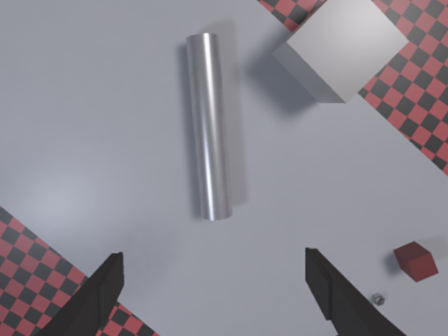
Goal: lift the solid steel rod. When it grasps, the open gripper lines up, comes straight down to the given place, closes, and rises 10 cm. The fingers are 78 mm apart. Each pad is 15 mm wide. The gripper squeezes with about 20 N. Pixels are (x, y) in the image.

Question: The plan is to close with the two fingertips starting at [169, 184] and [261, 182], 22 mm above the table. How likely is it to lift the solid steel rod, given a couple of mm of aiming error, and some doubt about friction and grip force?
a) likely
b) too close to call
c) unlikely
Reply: c
